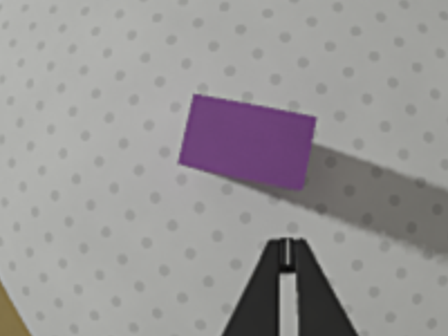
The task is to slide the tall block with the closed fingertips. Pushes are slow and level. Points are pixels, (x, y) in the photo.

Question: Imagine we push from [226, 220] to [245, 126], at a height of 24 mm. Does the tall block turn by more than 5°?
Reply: Yes
